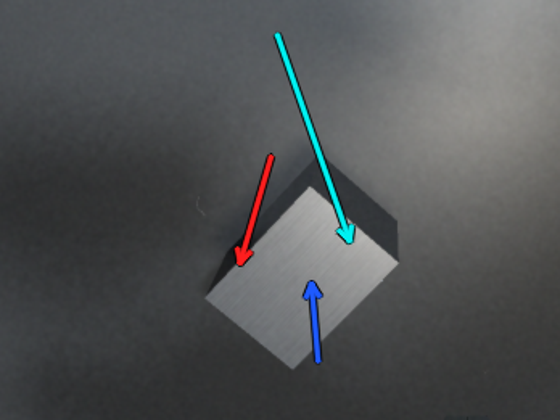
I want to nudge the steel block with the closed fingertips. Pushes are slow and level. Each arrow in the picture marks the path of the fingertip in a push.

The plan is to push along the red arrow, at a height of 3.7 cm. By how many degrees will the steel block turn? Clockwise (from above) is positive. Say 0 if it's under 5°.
-12
